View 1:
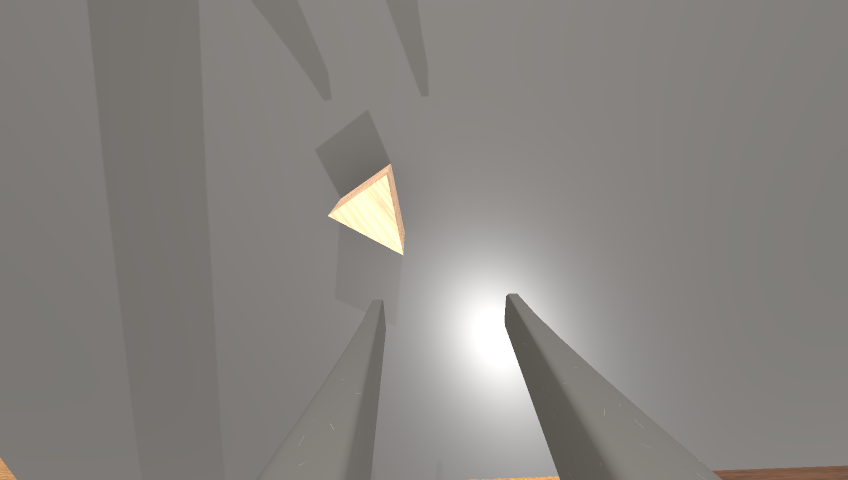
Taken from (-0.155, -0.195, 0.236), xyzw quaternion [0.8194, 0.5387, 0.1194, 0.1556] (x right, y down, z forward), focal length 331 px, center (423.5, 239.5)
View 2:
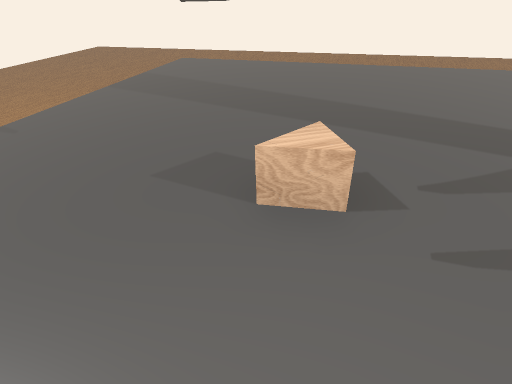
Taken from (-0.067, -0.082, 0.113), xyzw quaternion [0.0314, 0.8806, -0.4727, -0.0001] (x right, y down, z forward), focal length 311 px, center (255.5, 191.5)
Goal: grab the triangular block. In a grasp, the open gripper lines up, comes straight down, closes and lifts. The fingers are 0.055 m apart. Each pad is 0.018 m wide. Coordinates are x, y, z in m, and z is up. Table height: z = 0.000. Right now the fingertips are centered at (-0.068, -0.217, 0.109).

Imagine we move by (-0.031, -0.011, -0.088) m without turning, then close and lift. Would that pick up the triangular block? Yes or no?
No

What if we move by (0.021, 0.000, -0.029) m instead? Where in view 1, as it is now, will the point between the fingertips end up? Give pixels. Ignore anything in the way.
(454, 310)

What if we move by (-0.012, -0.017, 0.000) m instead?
(399, 304)

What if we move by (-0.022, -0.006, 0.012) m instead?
(413, 292)

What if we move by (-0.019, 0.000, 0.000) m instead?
(428, 277)
